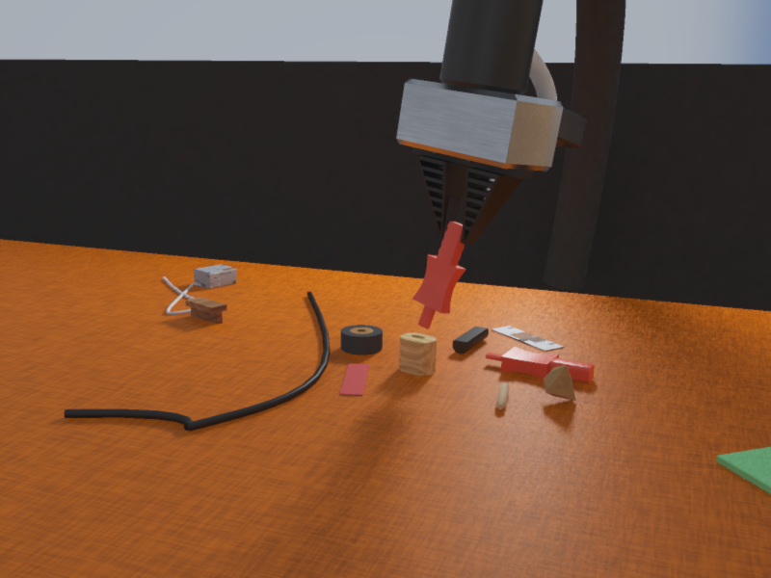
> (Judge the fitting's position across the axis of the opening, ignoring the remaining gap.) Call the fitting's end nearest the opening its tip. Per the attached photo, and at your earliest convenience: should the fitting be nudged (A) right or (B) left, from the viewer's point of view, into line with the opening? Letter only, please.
B
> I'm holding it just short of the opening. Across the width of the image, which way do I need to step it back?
To the left.
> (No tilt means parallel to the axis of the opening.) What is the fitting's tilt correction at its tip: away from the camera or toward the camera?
The tip needs 4° away from the camera.
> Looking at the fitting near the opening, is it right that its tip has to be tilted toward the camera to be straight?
No
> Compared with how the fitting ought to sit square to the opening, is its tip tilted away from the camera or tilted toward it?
Toward it
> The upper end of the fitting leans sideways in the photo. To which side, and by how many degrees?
Right, 18°
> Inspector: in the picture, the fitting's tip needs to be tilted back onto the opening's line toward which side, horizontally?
Right
